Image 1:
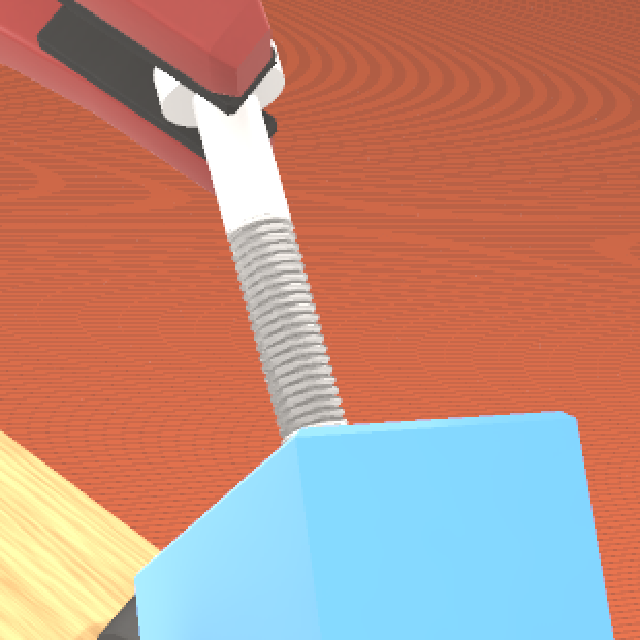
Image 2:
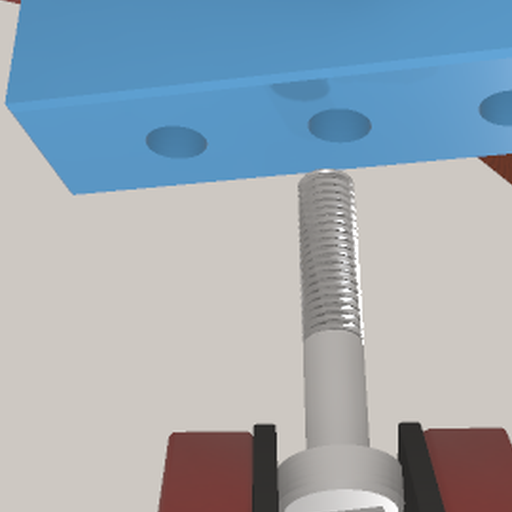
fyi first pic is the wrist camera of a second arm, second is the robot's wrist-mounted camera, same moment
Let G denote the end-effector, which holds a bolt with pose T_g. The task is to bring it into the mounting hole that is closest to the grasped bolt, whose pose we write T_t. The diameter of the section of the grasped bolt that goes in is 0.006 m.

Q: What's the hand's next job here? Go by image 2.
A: Tilt the bolt's back end 3 degrees left and 7 degrees away from the camera, pivoting on its tip. Move the bolt 1.3 mm right and 2.0 mm toward the camera. Then guide it straight in.
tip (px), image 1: (316, 437)
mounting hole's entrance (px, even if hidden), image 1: (300, 512)
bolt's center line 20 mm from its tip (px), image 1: (258, 223)
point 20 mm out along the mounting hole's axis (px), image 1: (271, 286)
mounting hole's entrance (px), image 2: (339, 126)
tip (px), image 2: (325, 184)
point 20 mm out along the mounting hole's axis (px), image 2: (336, 298)
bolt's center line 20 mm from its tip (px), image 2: (333, 351)
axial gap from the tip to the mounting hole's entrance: 6.0 mm
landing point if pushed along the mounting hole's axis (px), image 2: (327, 135)
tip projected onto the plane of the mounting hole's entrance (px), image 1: (325, 506)
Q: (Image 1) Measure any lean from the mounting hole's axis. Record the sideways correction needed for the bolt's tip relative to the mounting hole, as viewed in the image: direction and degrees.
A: Left, 7°
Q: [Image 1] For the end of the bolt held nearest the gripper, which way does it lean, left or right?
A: left
